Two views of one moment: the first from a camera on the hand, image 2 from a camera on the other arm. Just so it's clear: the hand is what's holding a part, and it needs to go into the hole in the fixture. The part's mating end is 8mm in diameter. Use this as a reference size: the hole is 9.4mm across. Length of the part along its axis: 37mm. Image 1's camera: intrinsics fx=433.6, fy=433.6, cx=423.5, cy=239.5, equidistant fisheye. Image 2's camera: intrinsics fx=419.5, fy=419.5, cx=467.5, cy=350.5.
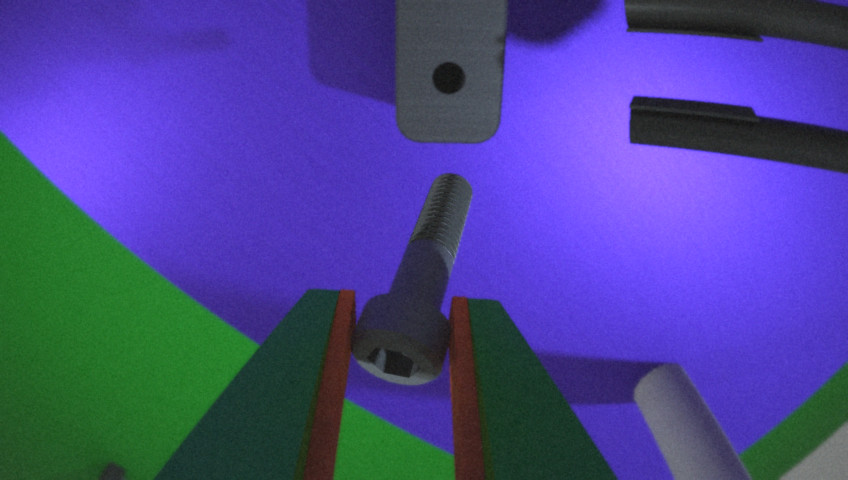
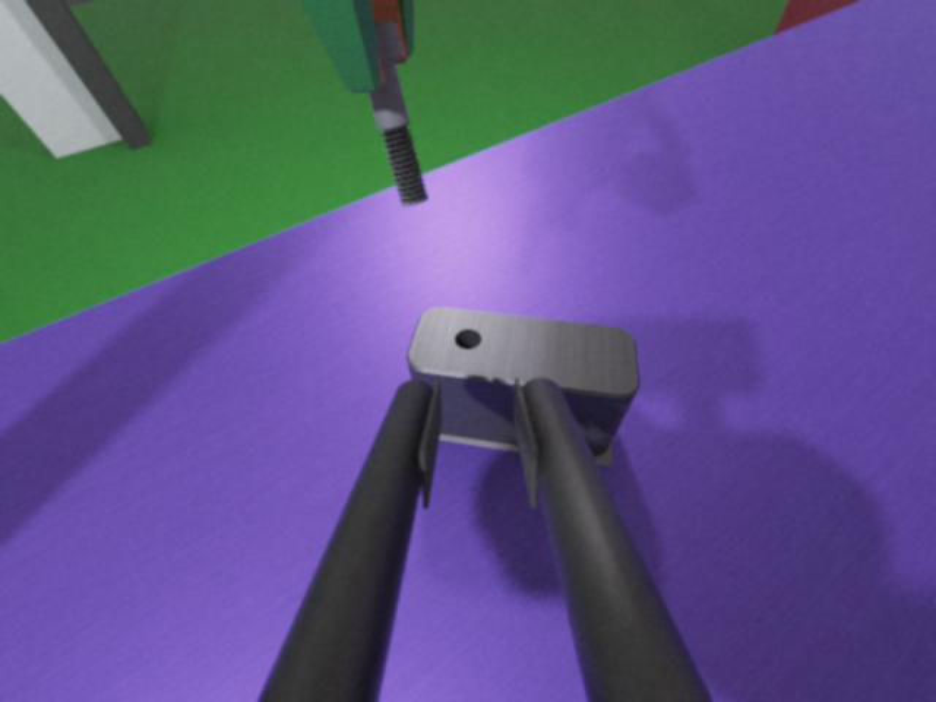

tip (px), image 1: [452, 189]
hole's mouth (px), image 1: [448, 78]
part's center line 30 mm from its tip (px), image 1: [408, 319]
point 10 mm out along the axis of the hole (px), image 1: [451, 83]
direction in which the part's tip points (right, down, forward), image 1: [0.25, -0.67, 0.70]
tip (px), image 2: [414, 202]
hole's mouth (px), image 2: [468, 339]
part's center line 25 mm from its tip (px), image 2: [385, 92]
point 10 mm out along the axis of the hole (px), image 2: [467, 318]
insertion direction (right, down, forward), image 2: [0.02, 0.64, 0.77]
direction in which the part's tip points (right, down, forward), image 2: [0.21, 0.82, 0.53]
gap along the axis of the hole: 49.4 mm
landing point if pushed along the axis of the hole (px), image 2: [431, 329]
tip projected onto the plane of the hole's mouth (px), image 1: [439, 123]

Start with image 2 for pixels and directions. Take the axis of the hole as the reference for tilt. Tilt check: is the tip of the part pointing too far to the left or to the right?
right

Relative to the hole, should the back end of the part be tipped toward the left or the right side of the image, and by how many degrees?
Toward the right side, 9 degrees

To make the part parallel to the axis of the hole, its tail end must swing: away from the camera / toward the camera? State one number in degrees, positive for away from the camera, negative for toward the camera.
-18

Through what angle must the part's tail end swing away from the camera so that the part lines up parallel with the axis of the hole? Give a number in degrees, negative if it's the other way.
-18

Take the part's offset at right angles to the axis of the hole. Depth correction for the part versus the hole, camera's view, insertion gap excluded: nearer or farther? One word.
nearer

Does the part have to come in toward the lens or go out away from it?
in
